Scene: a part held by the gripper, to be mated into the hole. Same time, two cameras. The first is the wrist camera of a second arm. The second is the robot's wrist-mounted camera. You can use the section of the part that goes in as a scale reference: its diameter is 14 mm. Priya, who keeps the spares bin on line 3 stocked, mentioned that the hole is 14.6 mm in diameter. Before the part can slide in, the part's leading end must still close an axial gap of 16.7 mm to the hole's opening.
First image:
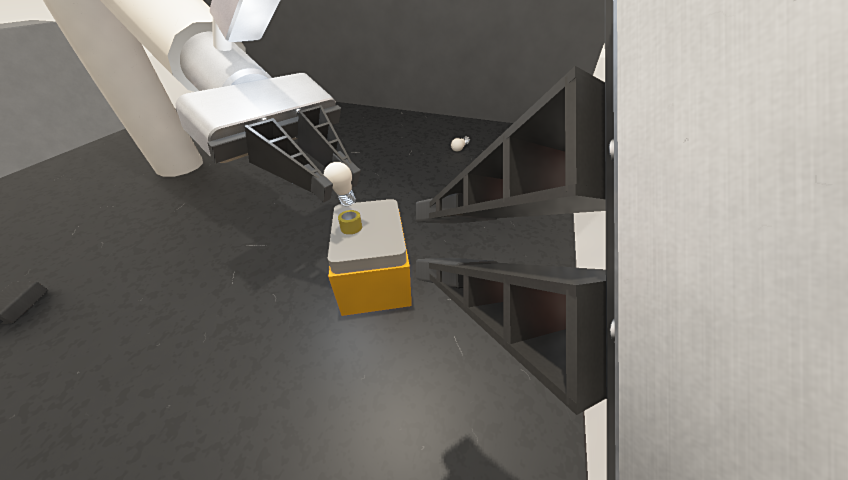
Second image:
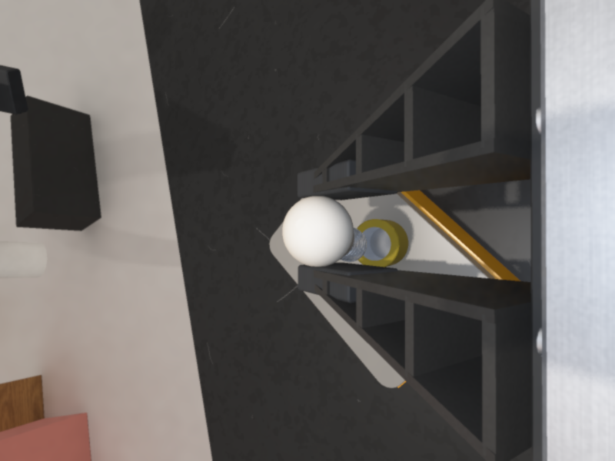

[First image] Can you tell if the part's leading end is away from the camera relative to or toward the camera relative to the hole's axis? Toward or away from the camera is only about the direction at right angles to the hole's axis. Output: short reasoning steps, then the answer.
The first image: leading end at (348, 202), hole at (349, 215)
The second image: leading end at (351, 245), hole at (374, 243)
Let g be the gap along the axis, d the offset away from the first image's camera, and s the offset to the right in the first image
s ≈ 2.3 mm
In the first image it looks 12.7 mm out along the axis: 0.85 g + 0.53 d = 12.7
In the second image it looks 9.2 mm out along the axis: 0.34 g - 0.7 d + 0.63 s = 9.2
Solving: g = 16.8 mm, d = -2.9 mm
=> toward
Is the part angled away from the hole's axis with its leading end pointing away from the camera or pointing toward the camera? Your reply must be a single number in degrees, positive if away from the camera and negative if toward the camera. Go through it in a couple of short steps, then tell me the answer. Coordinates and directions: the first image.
Leading end at (348, 202)
30 mm back along its center line: (337, 175)
If it were straight, that would be at (342, 172)
The difference has a component of 1.5 px toward the camera
At about 0.49 px/mm, that's 1.5 / 0.49 = 3.1 mm
Its tail end leans asin(3.1 / 30) = 6° that way, so its leading end points away from the camera
=> 6
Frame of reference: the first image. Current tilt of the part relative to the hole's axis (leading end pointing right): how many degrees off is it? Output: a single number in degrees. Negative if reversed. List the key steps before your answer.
Leading end at (348, 202)
30 mm back along its center line: (337, 175)
If it were straight, that would be at (342, 172)
The difference has a component of 5.8 px left
At about 1.17 px/mm, that's 5.8 / 1.17 = 5.0 mm
Its tail end leans asin(5.0 / 30) = 10° that way, so its leading end points right
=> 10
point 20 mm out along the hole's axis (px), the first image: (345, 197)
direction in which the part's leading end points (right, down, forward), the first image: [0.14, 0.68, 0.72]
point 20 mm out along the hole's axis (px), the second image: (356, 245)
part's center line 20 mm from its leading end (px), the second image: (329, 236)
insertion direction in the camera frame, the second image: [0.50, 0.00, 0.86]
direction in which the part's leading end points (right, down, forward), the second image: [0.48, 0.20, 0.85]
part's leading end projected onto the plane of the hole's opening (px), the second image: (366, 244)
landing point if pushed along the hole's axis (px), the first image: (351, 216)
